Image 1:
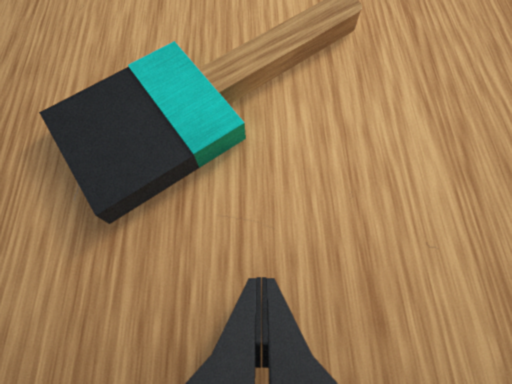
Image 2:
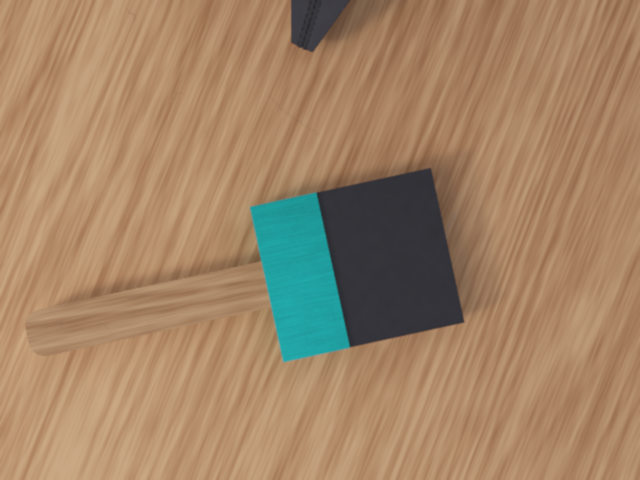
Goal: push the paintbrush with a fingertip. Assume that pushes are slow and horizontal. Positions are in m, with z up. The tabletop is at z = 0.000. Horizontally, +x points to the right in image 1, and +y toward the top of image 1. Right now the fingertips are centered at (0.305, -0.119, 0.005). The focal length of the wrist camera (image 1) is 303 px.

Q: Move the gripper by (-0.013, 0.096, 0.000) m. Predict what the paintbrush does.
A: It slides, and turns counterclockwise by about 25° (seen from above).
